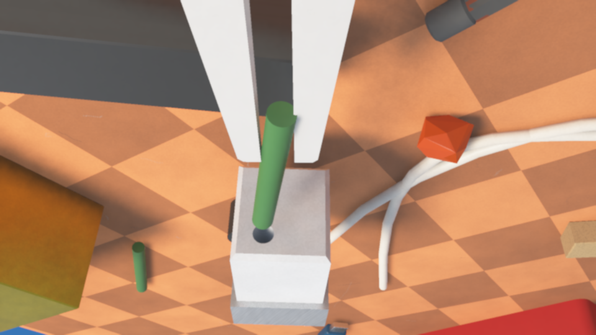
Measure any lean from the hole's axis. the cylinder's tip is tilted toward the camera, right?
no

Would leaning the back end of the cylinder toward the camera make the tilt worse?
Yes

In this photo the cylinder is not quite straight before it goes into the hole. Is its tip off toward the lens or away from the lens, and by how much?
Away from the lens, 7°

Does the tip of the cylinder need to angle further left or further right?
Further right

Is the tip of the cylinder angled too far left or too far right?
Too far left

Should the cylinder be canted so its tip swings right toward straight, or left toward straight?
Right

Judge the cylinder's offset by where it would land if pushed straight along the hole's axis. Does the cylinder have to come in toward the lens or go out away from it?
in

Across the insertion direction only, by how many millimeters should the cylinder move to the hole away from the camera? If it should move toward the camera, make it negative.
-1.5 mm
